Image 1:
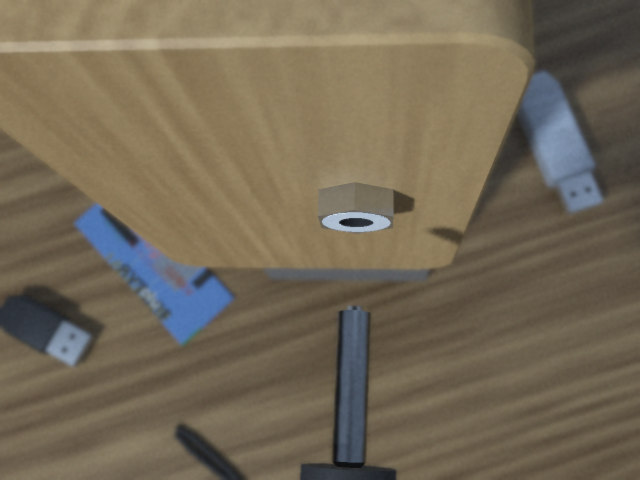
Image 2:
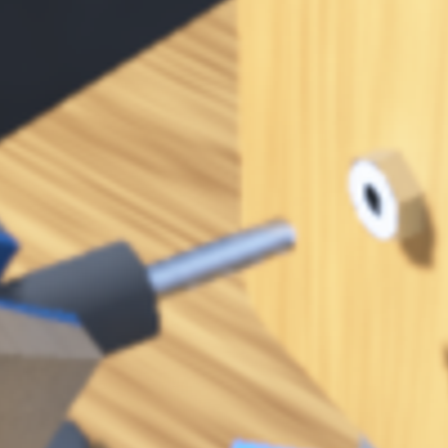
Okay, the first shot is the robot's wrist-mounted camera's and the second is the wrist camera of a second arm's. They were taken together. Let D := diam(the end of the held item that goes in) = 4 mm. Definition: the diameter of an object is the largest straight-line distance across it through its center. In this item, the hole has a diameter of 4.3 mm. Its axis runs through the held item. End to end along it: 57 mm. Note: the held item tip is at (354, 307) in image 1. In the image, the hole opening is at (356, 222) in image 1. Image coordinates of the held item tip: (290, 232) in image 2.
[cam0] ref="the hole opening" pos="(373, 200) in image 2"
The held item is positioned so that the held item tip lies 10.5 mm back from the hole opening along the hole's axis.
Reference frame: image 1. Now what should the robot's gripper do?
It's lined up and straight, so guide it straight in.

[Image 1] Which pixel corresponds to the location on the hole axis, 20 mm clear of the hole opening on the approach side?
(353, 389)

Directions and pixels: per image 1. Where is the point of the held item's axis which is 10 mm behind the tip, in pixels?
(351, 394)

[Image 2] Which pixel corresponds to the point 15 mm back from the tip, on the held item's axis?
(163, 279)

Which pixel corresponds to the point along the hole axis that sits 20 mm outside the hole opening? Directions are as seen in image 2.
(211, 262)

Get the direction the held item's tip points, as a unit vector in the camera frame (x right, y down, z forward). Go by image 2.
[0.87, -0.32, 0.38]

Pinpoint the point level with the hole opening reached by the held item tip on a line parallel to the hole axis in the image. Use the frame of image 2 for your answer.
(373, 200)

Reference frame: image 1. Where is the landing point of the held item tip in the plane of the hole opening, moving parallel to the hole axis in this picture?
(356, 222)

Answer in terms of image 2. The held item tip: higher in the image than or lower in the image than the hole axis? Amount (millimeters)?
0.0 mm
